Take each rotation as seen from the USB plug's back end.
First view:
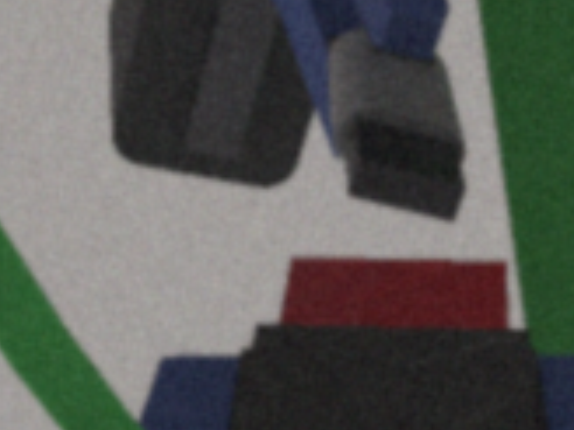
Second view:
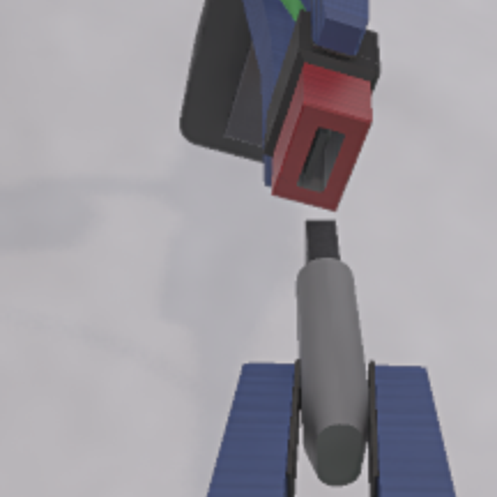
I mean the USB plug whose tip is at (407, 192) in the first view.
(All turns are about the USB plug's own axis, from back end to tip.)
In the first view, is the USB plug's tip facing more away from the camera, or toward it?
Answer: toward
